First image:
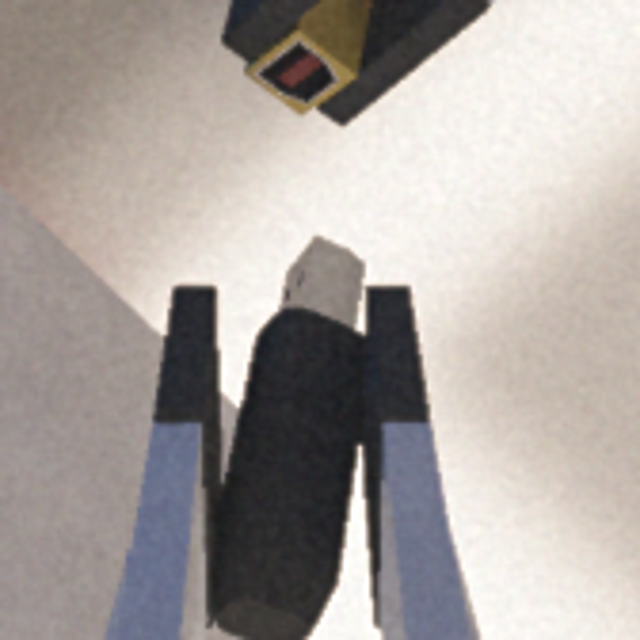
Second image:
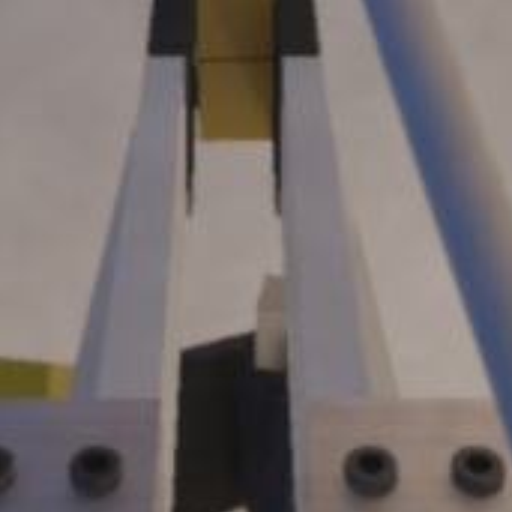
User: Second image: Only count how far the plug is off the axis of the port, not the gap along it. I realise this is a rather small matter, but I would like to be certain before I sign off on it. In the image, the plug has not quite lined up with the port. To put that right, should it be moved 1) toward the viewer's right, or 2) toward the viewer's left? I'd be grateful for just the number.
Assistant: 2
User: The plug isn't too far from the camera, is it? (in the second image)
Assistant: No, it isn't.
